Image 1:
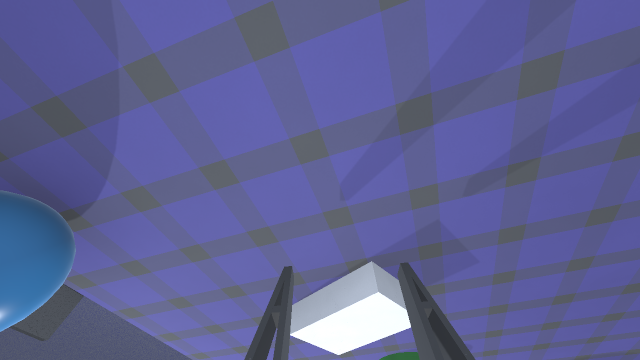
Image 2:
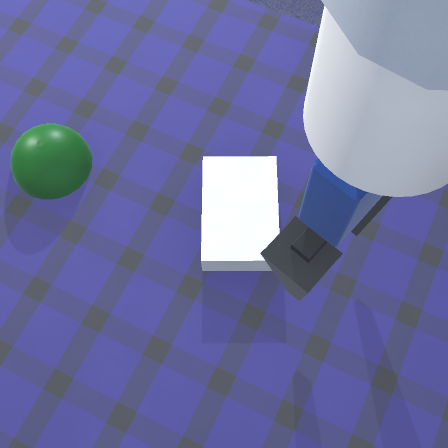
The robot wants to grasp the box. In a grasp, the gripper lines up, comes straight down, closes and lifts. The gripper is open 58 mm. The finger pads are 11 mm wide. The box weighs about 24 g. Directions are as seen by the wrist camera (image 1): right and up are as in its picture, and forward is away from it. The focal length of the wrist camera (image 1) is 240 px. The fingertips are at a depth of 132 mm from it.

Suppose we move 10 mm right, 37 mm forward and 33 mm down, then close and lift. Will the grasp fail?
Yes.

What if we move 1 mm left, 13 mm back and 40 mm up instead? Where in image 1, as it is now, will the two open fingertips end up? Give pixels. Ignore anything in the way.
(287, 202) and (404, 198)

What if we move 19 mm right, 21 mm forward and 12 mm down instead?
(326, 278) and (417, 275)
